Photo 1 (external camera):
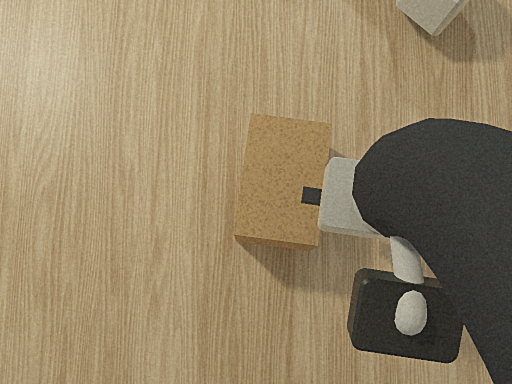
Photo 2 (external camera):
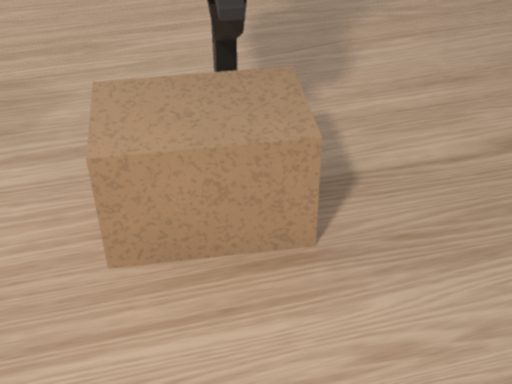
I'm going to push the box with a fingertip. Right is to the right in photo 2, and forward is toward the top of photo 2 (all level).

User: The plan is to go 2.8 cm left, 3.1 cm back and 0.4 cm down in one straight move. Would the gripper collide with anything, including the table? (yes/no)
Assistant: yes
